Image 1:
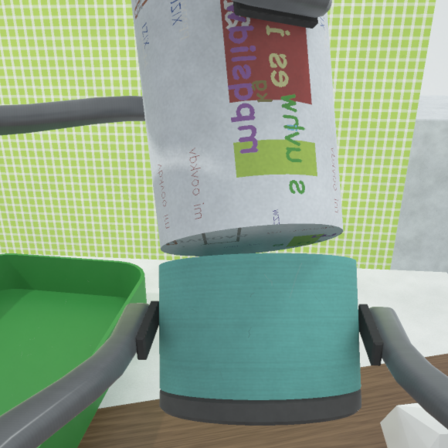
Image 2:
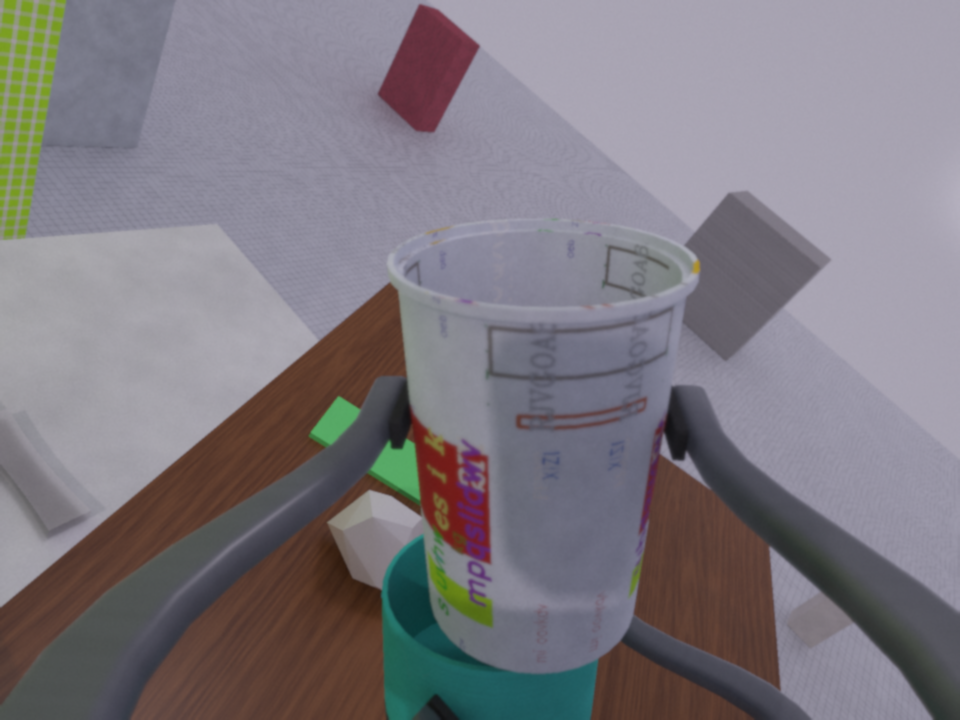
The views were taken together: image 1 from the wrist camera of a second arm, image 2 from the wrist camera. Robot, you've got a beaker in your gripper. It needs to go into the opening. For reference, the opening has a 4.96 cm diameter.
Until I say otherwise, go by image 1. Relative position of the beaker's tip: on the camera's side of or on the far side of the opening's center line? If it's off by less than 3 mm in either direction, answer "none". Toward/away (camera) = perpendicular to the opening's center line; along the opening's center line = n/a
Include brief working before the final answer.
Image 1: tip at (250, 242), opening at (256, 265)
Image 2: tip at (531, 588), opening at (493, 583)
Let g be the gap along the axis, d the offset away from image 1's camera, and s the offset to the right in image 1
s ≈ -1.3 mm
In image 1 it looks 5.8 mm out along the axis: 0.99 g - 0.1 d = 5.8
In image 2 it looks 8.5 mm across the axis (right is positive): -0.86 d + 0.51 s = 8.5
Solving: g = 4.8 mm, d = -10.7 mm
Answer: Camera's side

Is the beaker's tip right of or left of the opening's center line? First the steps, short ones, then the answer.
Tip at (250, 242), opening at (256, 265)
Gap along the axis ≈ 4.7 mm
Pushed straight in, it lands at (251, 261)
Its miss has a component of 4.9 px left
Scale that way ≈ 3.88 px/mm
Offset = 4.9 / 3.88 = 1.3 mm
Answer: Left

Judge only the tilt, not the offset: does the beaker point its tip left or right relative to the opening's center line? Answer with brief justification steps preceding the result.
Tip at (250, 242)
50 mm back along its center line: (232, 51)
If it were straight, that would be at (246, 49)
The difference has a component of 14.6 px left
At about 3.89 px/mm, that's 14.6 / 3.89 = 3.8 mm
Its rear end leans asin(3.8 / 50) = 4° that way, so its tip points right
Answer: Right
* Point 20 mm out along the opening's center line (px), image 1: (254, 192)
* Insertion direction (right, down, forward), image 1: [0.01, 1.00, -0.08]
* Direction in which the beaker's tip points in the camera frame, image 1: [0.09, 0.99, -0.09]
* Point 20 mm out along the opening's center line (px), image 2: (496, 511)
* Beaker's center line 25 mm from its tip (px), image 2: (533, 497)
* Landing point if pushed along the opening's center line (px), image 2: (530, 605)

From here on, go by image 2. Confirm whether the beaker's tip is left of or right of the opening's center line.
Right

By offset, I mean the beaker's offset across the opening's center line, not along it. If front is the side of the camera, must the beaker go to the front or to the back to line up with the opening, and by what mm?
To the back, 6.2 mm.

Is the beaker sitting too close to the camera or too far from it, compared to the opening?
Too close
